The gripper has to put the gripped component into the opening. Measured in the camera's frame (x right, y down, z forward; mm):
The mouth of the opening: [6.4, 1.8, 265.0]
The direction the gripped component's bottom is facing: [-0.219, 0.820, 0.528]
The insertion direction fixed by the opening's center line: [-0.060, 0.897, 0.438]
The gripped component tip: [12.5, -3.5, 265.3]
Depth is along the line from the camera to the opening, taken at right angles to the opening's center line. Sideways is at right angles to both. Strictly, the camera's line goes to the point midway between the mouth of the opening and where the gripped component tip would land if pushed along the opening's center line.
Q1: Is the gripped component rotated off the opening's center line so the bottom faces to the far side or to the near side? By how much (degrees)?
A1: Far side, 6°

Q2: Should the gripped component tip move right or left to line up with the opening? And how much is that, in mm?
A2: Left, 5.6 mm

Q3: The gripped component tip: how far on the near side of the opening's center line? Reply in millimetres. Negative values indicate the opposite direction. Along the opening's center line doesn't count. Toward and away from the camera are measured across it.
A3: -3.0

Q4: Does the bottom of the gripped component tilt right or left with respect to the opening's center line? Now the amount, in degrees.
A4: Left, 10°
